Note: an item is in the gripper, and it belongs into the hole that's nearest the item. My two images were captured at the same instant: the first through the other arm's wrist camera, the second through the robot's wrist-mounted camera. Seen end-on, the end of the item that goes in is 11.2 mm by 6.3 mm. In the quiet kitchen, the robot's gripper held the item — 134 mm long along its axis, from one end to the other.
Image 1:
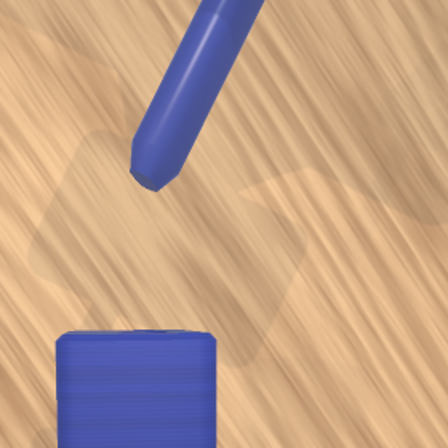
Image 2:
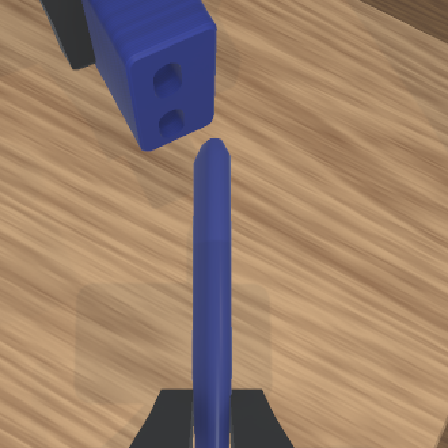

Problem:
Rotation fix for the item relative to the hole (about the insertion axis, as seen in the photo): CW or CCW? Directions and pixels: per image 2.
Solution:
CCW
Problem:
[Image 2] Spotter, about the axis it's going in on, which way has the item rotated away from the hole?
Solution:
Clockwise
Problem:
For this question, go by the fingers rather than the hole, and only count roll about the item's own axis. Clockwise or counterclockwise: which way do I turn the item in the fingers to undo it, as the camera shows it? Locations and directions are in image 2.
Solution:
counterclockwise
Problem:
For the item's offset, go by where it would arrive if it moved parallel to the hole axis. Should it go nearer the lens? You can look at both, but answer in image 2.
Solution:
No
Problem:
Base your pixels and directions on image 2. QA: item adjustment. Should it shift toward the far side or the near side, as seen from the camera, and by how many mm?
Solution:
Far side, 4.4 mm
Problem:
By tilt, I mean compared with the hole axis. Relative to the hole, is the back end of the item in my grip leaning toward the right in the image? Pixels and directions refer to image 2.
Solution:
No
